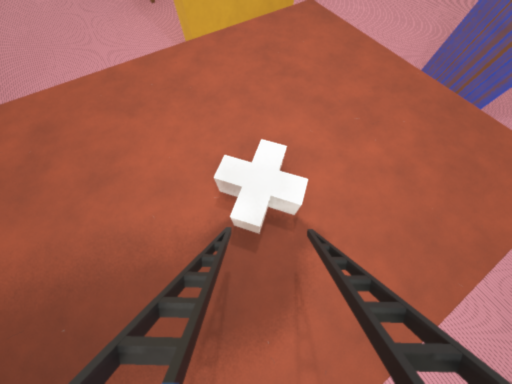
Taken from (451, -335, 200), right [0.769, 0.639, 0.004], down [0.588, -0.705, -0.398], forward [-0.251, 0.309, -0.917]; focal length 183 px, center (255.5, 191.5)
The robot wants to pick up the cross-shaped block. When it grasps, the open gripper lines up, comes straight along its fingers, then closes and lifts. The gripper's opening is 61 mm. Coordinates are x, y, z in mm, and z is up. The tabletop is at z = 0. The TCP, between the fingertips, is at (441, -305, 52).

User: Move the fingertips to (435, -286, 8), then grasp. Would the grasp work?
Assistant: No
